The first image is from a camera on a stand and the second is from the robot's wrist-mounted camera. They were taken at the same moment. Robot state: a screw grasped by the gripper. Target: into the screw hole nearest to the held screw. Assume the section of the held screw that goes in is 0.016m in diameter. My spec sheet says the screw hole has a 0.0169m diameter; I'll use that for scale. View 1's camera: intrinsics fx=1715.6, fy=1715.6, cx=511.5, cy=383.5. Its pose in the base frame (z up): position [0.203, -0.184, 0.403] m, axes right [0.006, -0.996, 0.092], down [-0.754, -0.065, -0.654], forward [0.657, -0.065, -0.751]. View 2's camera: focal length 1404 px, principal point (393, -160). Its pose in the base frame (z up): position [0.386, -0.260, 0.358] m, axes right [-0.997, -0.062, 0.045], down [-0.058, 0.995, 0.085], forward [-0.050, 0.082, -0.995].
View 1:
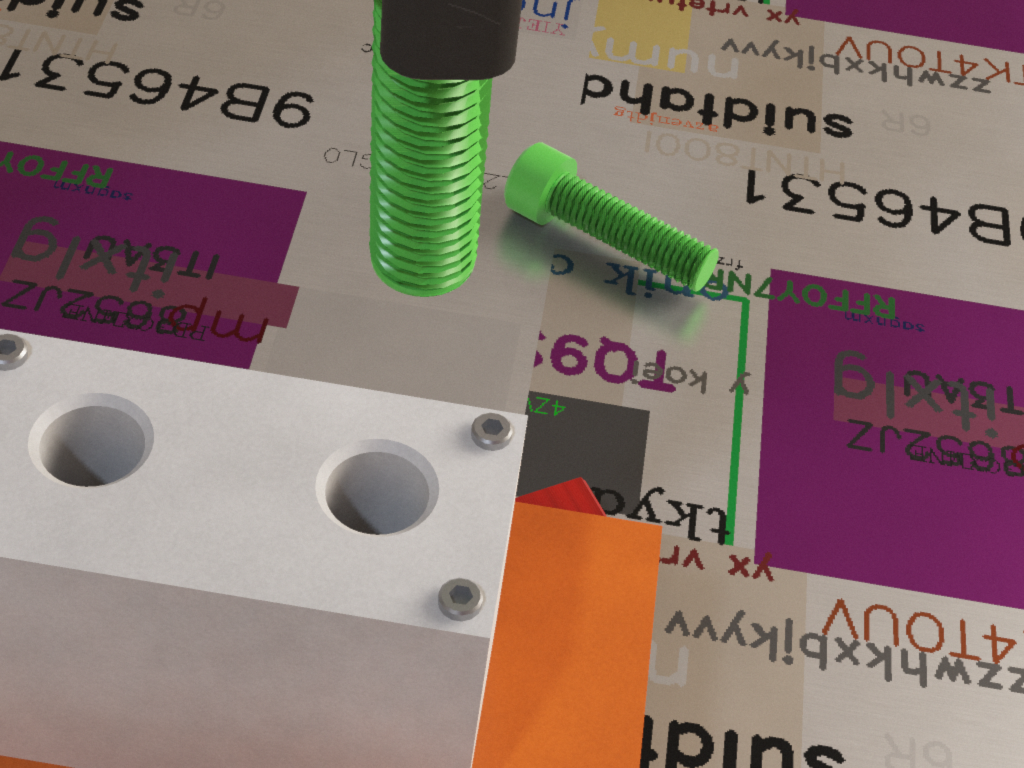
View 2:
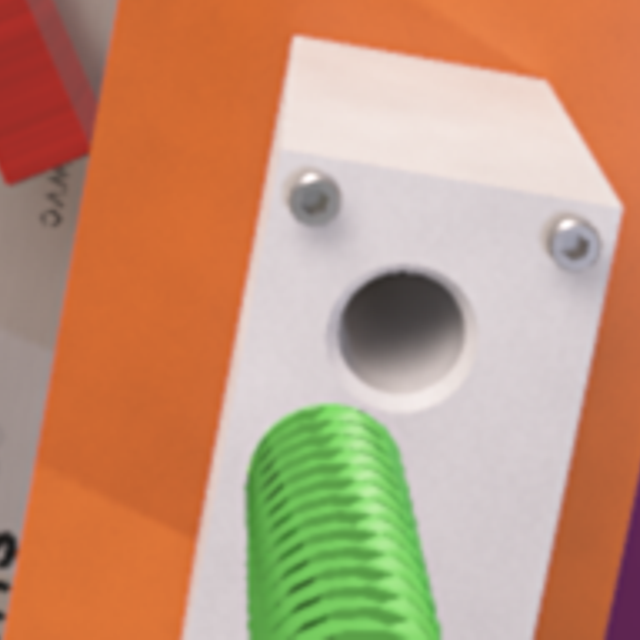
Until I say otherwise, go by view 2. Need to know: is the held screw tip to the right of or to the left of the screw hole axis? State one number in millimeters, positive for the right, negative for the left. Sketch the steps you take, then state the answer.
Tip at (323, 474), screw hole at (402, 338)
Gap along the axis ≈ 42.2 mm
Pushed straight in, it lands at (325, 300)
Its miss has a component of 74.8 px to the left
Scale that way ≈ 7.71 px/mm
Offset = 74.8 / 7.71 = 9.7 mm
Answer: -9.7
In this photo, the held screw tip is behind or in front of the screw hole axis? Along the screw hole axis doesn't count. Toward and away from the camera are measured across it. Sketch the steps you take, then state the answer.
View 2: tip at (323, 474), screw hole at (402, 338)
View 1: tip at (422, 258), screw hole at (377, 486)
Let g be the gap along the axis, d the offset away from view 2's camera, and s the offset to the right in view 2
s ≈ -9.7 mm
In view 2 it looks 11.8 mm out along the axis: 0.42 g + 0.91 d + 0.05 s = 11.8
In view 1 it looks 33.8 mm out along the axis: 0.61 g - 0.08 d - 0.79 s = 33.8
Solving: g = 42.1 mm, d = -5.9 mm
Answer: In front
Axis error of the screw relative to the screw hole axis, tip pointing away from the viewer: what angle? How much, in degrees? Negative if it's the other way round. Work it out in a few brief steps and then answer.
Tip at (323, 474)
20 mm back along its center line: (340, 603)
If it were straight, that would be at (322, 599)
The difference has a component of 5.3 px away from the viewer
At about 11.11 px/mm, that's 5.3 / 11.11 = 0.5 mm
Its tail end leans asin(0.5 / 20) = 1° that way, so its tip points toward the viewer
Answer: -1
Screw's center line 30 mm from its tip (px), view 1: (430, 111)
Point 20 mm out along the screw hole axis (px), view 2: (411, 413)
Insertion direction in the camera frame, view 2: [-0.05, -0.08, 1.00]
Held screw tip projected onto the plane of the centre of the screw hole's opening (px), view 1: (409, 439)
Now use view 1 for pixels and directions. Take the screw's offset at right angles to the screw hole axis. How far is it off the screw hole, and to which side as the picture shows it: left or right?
4.7 mm to the right
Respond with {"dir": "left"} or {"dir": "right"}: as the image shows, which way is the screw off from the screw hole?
{"dir": "right"}
